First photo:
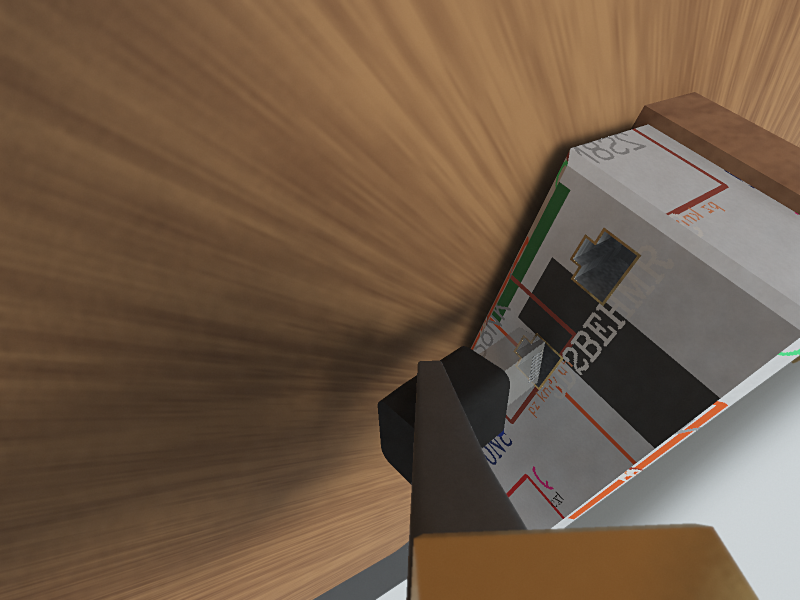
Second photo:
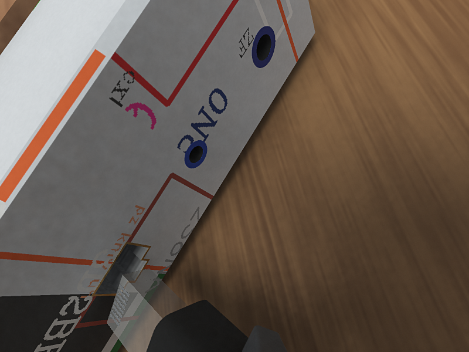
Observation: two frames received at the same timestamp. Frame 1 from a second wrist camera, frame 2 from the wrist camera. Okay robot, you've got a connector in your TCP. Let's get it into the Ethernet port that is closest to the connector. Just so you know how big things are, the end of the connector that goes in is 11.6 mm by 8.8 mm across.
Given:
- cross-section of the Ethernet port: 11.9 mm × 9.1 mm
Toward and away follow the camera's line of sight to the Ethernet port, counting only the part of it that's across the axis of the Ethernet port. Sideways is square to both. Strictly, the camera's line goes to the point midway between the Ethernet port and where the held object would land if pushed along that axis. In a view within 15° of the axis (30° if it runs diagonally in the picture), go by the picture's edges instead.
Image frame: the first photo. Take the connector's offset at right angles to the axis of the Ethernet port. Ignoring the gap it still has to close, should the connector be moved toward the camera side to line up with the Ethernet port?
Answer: No
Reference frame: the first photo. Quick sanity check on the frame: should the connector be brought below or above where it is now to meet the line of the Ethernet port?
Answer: Below
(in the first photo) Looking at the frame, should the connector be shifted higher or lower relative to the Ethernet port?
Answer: Lower
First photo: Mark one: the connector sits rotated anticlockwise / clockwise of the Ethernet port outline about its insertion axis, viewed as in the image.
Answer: anticlockwise
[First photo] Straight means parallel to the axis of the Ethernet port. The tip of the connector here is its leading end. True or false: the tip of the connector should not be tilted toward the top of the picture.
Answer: True
